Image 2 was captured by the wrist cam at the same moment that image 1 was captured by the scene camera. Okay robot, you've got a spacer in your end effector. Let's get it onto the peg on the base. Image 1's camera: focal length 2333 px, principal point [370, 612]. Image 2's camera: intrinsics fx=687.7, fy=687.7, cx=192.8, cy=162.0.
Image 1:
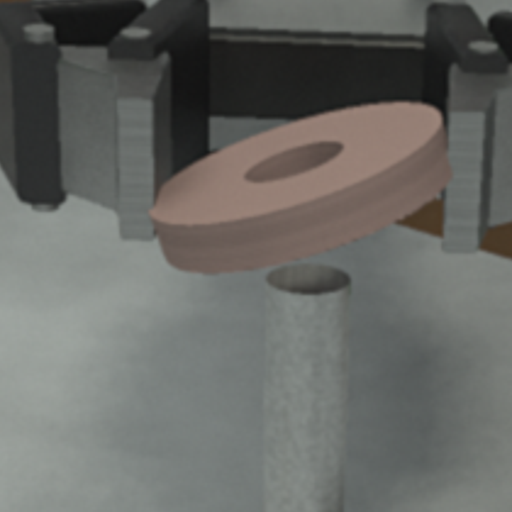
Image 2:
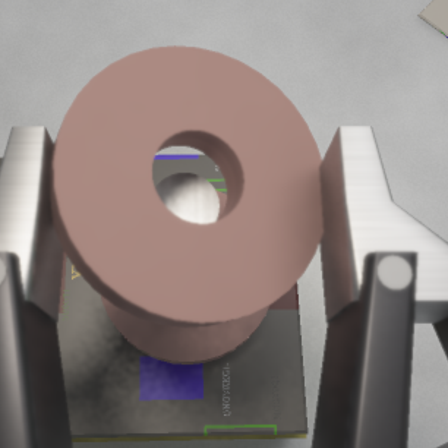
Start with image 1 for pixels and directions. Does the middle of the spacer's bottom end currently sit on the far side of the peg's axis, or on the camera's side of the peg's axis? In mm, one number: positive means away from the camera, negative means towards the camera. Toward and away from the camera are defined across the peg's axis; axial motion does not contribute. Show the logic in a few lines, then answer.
Image 1: lower end at [309, 210], peg at [308, 279]
Image 2: lower end at [184, 189], peg at [184, 205]
Let g be the gap along the axis, d the offset away from image 1's camera, and s the offset to the right in image 1
s ≈ -0.1 mm
In image 1 it looks 10.3 mm out along the axis: 0.93 g + 0.36 d = 10.3
In image 2 it looks 2.7 mm out along the axis: 0.31 g - 0.95 d = 2.7
Solving: g = 10.8 mm, d = 0.7 mm
Answer: 0.7
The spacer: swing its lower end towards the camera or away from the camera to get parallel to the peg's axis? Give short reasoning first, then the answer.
If it were straight, the spacer would be seen about 70° from end-on
It's seen about 74° from end-on
Its top leans 74 - 70 = 4° away from the camera, so its lower end points towards the camera
Answer: away
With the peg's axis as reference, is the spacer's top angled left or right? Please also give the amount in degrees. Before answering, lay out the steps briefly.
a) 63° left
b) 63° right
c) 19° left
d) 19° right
Lower end at [309, 210]
10 mm back along its center line: [289, 148]
If it were straight, that would be at [310, 146]
The difference has a component of 21.2 px left
At about 6.7 px/mm, that's 21.2 / 6.7 = 3.2 mm
Its top leans asin(3.2 / 10) = 19° that way, so its lower end points right
Answer: c
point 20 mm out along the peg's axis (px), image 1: [310, 152]
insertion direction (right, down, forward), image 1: [-0.03, 0.87, 0.49]
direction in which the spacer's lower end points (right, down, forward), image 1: [0.29, 0.85, 0.43]
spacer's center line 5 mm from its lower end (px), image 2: [193, 180]
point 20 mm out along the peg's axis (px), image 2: [182, 166]
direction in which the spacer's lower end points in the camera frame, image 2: [-0.32, 0.31, 0.89]
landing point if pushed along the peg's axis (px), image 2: [184, 208]
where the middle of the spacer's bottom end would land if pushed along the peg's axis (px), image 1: [308, 277]
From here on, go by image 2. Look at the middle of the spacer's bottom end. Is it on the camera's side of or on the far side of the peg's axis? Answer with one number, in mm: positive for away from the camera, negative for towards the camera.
-0.6
